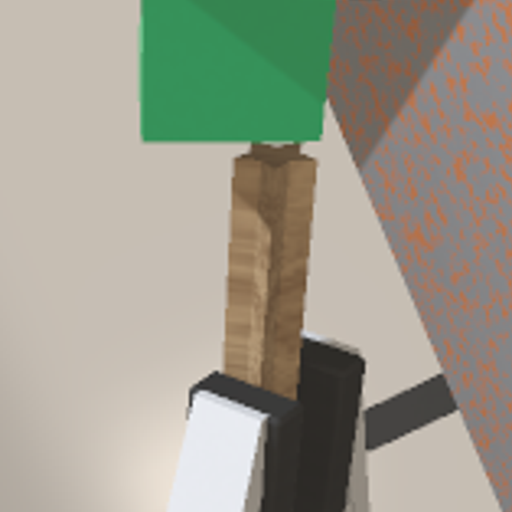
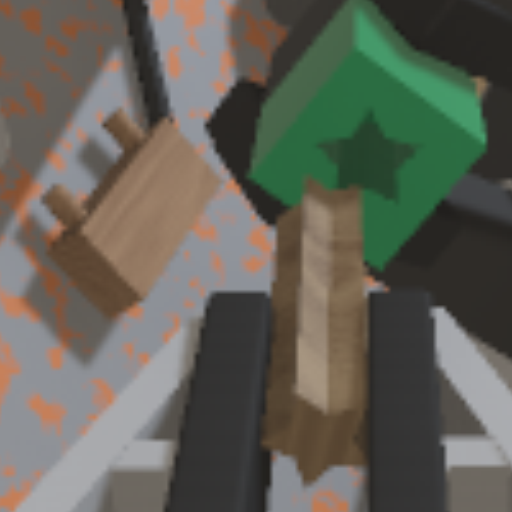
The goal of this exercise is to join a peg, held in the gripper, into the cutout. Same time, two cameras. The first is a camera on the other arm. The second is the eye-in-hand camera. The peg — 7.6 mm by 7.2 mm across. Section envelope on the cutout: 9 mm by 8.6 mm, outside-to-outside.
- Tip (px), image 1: [275, 154]
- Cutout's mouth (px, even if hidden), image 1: [225, 111]
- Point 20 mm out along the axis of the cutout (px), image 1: [213, 324]
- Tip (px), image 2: [324, 213]
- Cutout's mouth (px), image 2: [367, 161]
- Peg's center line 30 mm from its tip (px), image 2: [320, 394]
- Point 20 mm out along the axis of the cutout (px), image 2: [367, 257]
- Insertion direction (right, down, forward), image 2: [0.02, -0.47, 0.88]
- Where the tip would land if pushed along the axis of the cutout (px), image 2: [325, 196]
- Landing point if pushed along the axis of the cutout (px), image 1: [279, 107]

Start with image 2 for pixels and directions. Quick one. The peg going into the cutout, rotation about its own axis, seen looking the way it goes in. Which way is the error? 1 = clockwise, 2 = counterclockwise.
2

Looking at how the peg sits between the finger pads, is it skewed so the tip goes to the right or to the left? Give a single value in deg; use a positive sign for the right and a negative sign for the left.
-1

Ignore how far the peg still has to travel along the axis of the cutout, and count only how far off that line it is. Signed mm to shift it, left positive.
-3.6 mm

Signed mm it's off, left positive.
3.6 mm

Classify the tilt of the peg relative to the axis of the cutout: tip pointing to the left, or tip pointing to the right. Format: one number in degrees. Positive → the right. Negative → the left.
-1

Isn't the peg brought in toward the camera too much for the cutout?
No

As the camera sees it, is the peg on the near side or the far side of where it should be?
the far side

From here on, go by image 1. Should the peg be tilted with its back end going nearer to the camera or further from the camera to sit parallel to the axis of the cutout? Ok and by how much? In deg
Further, 1 deg
